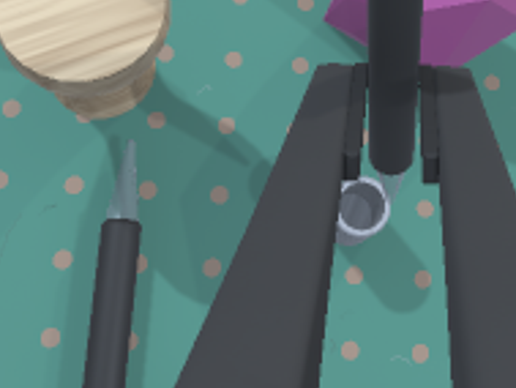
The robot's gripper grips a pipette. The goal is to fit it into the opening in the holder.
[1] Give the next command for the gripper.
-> Swing the pipette's rear end 9° to the right and 19° toward the bottom of the picture, pivoting on its leading end. Move the pipette 4.0 mm to the left. Then push it straight in.
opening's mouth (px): (361, 205)
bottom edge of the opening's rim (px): (361, 230)
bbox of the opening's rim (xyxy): [338, 182, 385, 230]
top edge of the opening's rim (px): (362, 182)
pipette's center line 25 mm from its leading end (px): (391, 139)
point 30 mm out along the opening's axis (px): (386, 185)
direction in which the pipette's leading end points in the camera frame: [-0.03, 0.63, 0.78]
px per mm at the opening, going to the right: 4.6
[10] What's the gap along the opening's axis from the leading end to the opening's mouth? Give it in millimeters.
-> Unclear when looking along the axis: about 0 to 24 mm. A side view would settle it.
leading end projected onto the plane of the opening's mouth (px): (380, 208)
